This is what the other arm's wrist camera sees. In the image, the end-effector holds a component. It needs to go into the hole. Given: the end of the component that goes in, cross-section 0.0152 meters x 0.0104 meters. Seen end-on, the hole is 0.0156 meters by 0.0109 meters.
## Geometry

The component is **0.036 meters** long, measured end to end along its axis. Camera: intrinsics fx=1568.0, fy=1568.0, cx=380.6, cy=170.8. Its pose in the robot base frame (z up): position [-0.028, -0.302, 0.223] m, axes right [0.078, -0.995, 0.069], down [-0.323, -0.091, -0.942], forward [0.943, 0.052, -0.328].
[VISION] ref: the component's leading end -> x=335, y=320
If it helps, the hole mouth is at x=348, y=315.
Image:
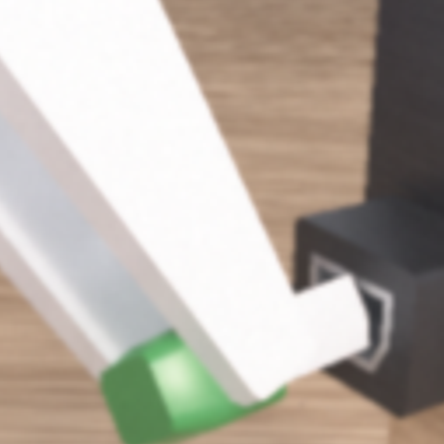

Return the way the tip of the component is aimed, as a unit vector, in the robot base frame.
[0.73, -0.67, 0.08]
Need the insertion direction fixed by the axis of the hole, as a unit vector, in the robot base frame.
[0.71, -0.71, 0.00]
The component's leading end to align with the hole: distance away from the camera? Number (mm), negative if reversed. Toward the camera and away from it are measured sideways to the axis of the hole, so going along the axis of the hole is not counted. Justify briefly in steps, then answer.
Tip at x=335, y=320, hole at x=348, y=315
Gap along the axis ≈ 0.6 mm
Pushed straight in, it lands at x=339, y=319
Its miss has a component of 10.0 px away from the camera
Scale that way ≈ 4.05 px/mm
Offset = 10.0 / 4.05 = 2.5 mm
Final answer: -2.5
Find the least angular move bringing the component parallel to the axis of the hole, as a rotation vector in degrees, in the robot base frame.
[3, 3, -2]
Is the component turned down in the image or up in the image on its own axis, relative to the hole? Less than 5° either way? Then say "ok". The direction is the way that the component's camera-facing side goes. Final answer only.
up
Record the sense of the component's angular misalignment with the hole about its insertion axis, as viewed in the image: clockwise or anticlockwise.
anticlockwise
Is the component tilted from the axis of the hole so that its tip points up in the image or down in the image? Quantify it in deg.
5° up
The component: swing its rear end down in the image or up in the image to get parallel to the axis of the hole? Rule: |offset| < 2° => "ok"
up
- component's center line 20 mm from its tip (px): x=227, y=365
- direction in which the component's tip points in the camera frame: [0.73, -0.25, 0.63]
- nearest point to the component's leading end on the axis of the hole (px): x=345, y=316
